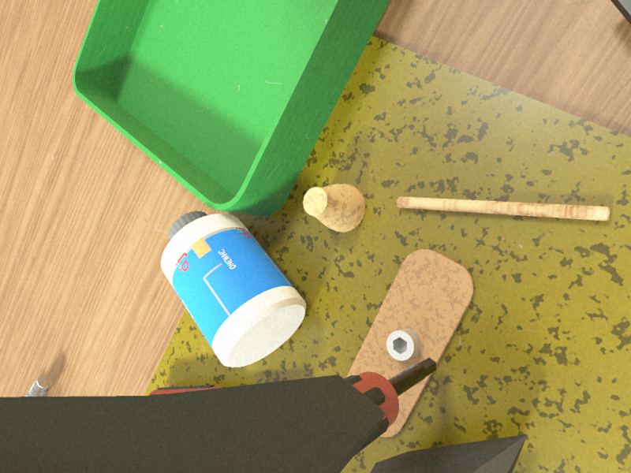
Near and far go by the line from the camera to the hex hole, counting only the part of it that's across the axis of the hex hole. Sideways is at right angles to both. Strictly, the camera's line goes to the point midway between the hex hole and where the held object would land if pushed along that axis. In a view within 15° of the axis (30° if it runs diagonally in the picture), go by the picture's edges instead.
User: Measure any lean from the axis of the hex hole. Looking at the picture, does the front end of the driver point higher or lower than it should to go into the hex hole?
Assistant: higher
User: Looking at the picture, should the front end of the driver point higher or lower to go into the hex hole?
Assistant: lower
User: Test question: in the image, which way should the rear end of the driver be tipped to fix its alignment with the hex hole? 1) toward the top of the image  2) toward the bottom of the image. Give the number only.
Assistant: 1
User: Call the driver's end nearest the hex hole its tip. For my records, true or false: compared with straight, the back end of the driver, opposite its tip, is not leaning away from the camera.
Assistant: False
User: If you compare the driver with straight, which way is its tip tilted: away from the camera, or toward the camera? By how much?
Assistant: Toward the camera, 3 degrees
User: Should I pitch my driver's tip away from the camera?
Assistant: Yes.
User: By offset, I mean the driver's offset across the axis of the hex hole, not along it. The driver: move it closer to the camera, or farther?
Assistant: Farther
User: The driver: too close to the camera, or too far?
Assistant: Too close
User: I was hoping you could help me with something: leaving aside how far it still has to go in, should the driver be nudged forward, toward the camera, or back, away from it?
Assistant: back
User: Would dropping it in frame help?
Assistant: No
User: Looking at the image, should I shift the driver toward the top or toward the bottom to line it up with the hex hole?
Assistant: Shift it toward the top of the image.
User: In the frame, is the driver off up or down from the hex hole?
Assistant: down
